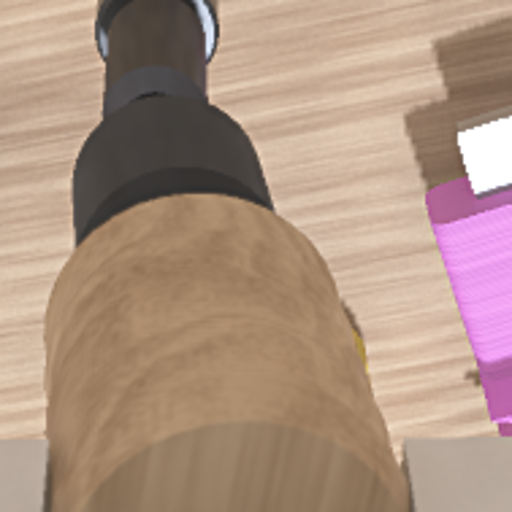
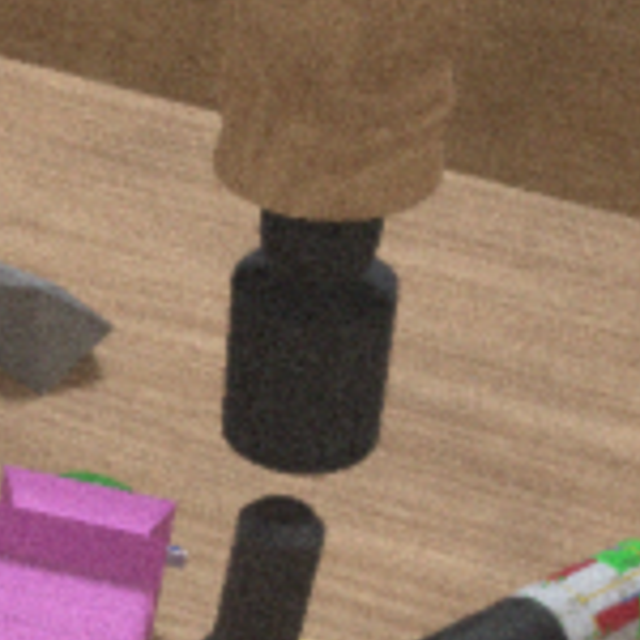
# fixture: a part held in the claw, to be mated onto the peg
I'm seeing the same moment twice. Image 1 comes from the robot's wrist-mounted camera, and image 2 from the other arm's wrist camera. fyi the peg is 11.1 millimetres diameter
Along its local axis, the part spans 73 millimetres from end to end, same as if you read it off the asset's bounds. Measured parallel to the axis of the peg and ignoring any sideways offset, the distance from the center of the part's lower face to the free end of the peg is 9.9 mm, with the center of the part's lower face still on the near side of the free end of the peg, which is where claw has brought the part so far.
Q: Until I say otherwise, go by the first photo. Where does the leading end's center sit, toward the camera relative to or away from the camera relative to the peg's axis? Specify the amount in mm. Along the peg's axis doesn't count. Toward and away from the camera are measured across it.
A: away, 2.0 mm

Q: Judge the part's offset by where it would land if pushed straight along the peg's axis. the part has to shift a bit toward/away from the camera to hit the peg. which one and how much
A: toward, 2.0 mm

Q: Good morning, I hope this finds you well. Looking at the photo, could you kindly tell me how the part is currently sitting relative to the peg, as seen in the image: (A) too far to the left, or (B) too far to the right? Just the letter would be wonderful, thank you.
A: B

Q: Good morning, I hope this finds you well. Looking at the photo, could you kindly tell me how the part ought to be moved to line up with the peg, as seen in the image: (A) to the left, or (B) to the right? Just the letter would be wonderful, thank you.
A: A

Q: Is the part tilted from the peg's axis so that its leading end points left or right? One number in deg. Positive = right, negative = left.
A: -4

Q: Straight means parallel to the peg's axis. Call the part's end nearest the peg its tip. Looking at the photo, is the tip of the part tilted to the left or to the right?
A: To the left.

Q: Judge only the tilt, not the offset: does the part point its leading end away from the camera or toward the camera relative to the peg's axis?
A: away
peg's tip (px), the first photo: [155, 123]
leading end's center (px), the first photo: [167, 185]
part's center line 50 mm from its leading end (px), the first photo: [208, 416]
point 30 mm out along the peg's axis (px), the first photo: [152, 270]
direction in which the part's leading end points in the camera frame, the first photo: [-0.06, -0.48, 0.88]
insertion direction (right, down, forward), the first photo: [0.01, -0.59, 0.81]
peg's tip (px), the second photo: [285, 509]
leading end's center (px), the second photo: [299, 430]
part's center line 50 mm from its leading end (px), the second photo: [340, 30]
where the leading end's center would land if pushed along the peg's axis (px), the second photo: [283, 499]
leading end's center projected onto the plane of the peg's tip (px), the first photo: [167, 141]
